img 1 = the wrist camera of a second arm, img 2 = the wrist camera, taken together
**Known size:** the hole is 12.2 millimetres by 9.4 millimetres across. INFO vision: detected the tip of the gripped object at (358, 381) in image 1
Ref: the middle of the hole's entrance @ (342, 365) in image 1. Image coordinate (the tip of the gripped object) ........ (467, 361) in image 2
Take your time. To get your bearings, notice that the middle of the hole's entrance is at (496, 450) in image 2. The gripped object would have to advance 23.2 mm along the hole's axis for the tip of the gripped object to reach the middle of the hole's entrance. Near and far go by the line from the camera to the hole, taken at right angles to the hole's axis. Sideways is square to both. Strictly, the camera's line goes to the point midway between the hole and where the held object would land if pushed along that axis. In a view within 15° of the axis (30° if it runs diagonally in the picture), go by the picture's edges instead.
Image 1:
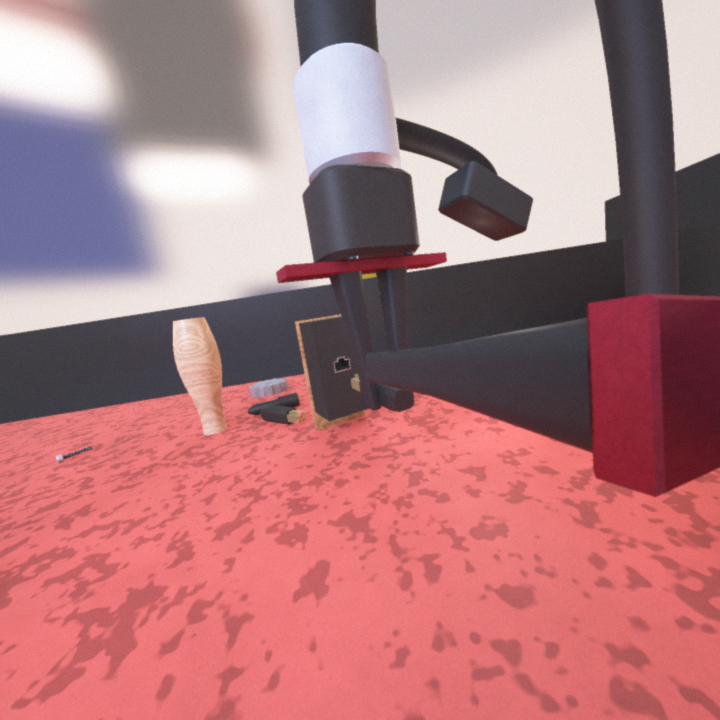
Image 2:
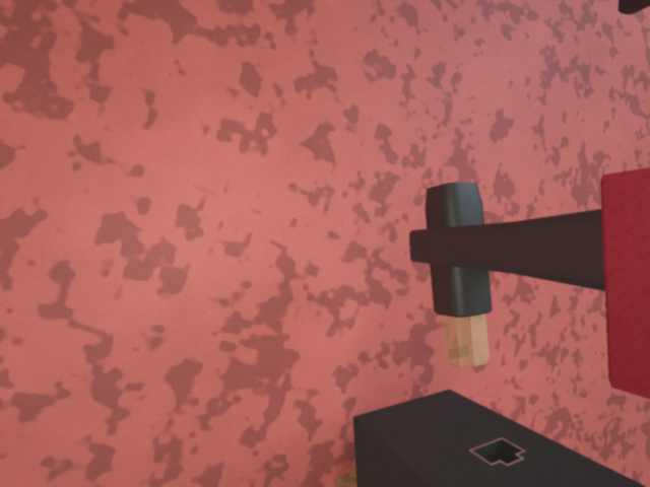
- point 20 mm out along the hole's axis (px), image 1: (353, 367)
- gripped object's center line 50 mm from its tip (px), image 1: (400, 398)
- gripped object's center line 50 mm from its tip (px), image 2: (452, 199)
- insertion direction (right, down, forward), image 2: [0.06, 1.00, 0.03]
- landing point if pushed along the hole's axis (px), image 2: (471, 436)
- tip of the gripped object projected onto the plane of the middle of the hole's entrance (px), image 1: (344, 377)
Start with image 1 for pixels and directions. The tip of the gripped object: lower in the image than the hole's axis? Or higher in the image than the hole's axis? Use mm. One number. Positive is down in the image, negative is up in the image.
8
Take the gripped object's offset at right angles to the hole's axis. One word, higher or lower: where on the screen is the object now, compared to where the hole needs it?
lower
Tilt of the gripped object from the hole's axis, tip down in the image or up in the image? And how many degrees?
up, 3 degrees
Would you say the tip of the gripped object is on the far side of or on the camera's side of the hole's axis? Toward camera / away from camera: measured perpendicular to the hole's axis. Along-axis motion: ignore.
far side
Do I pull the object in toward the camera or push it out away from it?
Pull it in toward the camera, 5 mm.
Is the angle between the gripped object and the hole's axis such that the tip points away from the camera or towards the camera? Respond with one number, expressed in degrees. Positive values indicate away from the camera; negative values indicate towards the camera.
-1
